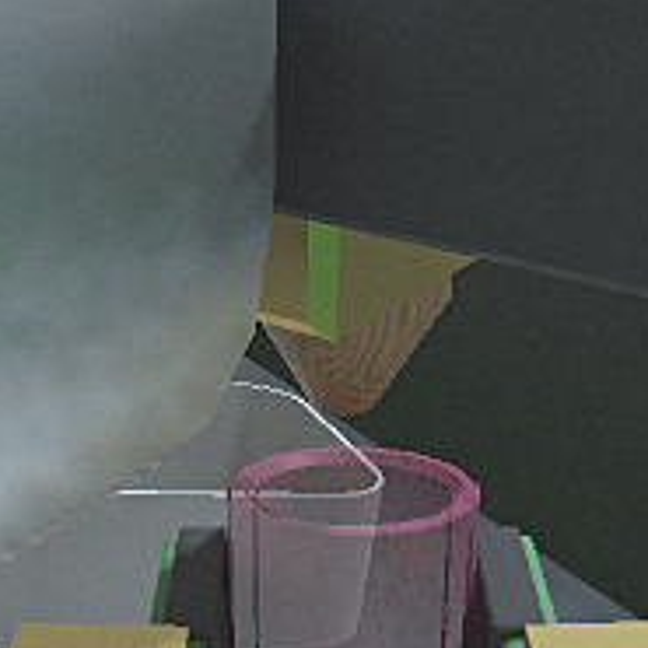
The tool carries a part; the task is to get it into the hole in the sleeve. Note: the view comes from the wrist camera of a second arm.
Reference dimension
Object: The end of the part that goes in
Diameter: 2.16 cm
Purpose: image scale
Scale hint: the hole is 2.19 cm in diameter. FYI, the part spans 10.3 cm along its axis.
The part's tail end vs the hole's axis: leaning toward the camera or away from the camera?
Toward

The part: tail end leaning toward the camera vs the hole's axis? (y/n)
Yes

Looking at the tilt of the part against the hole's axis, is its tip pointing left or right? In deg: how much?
1° left

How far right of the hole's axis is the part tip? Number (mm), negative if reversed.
-1.2

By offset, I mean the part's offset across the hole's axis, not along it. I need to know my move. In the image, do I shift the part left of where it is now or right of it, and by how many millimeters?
Right of it, 1.2 mm

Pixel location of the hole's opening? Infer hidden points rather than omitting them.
(352, 485)

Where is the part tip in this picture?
(342, 400)

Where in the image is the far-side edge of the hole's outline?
(353, 453)

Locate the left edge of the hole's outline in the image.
(253, 483)

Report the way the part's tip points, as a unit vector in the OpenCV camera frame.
[-0.02, 0.91, 0.41]

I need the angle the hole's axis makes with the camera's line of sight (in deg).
70

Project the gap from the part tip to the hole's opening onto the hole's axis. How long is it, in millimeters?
9.2 mm

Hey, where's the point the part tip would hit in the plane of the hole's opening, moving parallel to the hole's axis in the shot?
(341, 480)
